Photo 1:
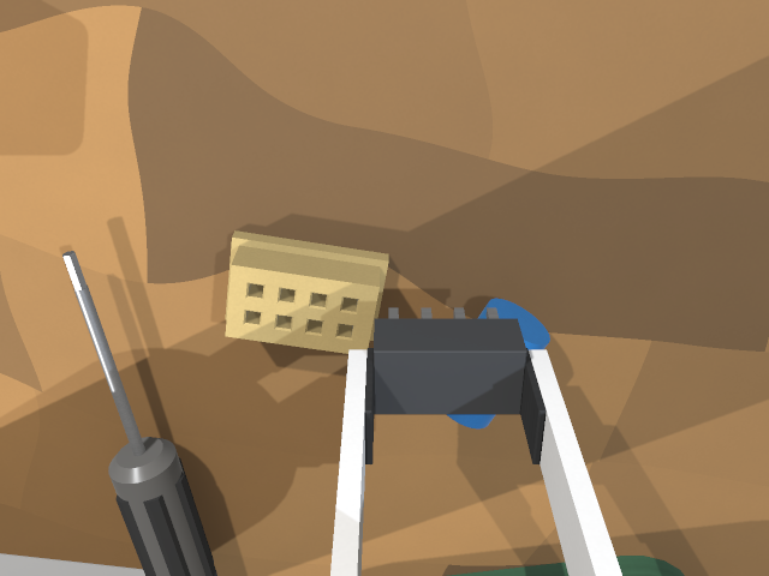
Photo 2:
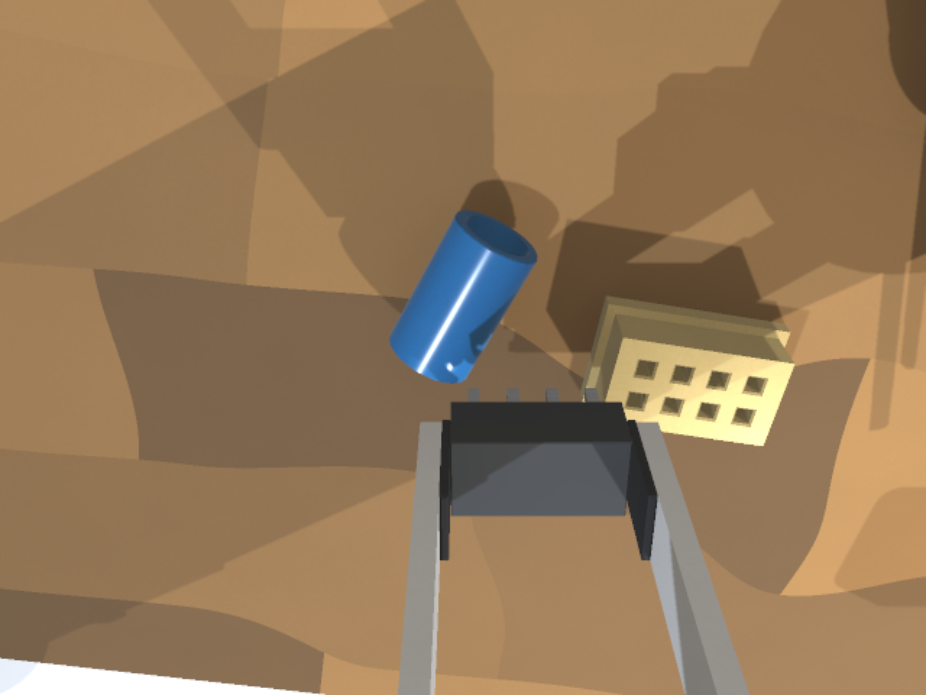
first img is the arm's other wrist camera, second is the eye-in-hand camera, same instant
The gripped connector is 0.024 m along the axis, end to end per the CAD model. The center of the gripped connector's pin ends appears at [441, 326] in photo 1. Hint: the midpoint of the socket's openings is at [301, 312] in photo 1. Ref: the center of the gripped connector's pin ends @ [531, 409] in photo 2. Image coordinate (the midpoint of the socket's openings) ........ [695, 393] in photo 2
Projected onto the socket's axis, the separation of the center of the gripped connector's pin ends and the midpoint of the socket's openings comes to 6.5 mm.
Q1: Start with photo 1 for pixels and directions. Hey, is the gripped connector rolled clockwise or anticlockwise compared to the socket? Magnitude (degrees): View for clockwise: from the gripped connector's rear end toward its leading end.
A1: anticlockwise, 10°

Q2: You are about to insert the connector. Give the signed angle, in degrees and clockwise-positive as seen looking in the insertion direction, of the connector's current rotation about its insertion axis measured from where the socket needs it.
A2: -10°

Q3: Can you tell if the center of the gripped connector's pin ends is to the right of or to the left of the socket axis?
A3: right

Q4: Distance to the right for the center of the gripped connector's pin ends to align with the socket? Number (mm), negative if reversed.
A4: -35.5
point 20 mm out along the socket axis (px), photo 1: [292, 355]
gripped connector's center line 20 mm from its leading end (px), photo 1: [447, 372]
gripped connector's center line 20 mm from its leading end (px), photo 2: [538, 466]
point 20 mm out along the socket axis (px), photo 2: [718, 447]
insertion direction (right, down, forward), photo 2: [0.00, -0.46, 0.89]
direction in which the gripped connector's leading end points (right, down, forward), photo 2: [0.00, -0.46, 0.89]
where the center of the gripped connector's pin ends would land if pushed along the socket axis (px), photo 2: [529, 393]
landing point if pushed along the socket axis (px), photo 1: [440, 312]

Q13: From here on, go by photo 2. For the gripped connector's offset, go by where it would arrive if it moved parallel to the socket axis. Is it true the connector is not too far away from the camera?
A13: Yes

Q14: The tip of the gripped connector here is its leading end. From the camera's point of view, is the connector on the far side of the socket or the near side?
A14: The near side
